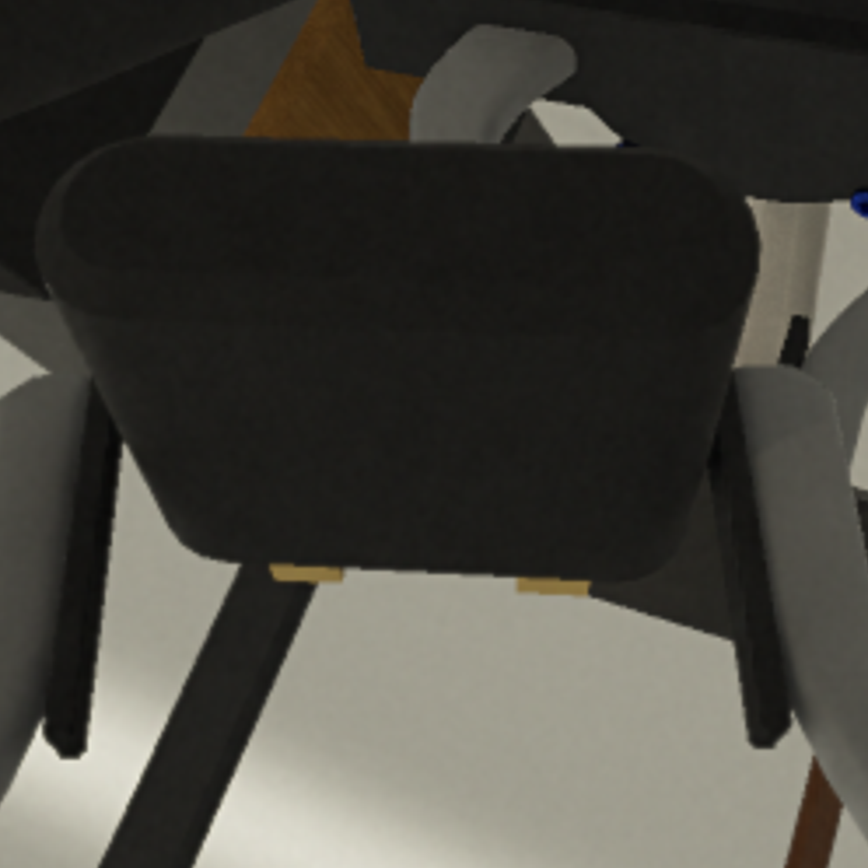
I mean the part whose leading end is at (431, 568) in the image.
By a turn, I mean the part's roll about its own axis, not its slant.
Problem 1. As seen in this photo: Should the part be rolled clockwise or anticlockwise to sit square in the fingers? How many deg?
anticlockwise, 5°
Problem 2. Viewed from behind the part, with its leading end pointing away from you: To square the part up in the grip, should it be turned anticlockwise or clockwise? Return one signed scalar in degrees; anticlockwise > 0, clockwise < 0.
5
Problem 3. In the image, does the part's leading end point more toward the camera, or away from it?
away
